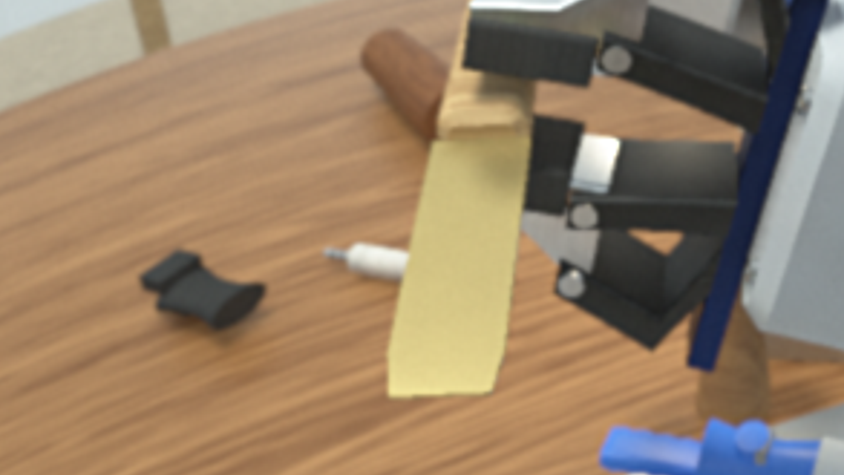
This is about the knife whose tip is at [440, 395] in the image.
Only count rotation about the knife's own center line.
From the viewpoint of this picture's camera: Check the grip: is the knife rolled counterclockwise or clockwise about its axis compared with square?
counterclockwise
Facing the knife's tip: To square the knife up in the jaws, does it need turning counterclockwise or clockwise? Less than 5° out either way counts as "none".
clockwise
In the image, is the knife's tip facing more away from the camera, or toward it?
toward
